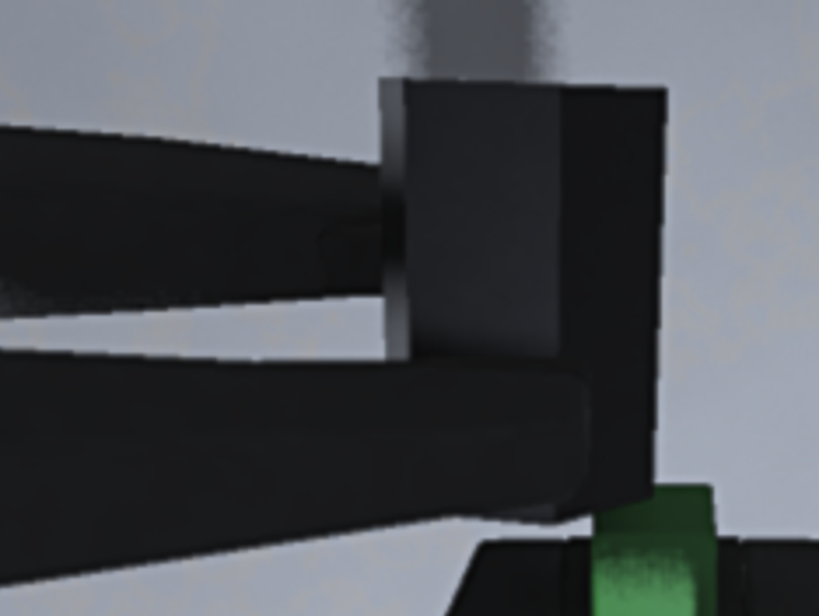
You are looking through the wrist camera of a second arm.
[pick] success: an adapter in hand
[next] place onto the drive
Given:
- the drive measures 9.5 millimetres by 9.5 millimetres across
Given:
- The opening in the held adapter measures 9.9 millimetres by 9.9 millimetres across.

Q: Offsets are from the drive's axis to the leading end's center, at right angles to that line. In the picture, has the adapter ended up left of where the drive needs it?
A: Yes
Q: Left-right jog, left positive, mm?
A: -10.3 mm
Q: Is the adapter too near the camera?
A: Yes
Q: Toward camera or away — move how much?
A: 1.1 mm away from the camera.
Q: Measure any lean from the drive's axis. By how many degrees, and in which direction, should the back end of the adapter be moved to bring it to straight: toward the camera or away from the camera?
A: 8°, toward the camera
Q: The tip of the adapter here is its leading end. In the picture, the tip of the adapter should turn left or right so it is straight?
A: right
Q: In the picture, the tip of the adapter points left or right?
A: left
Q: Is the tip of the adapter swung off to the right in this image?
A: No.
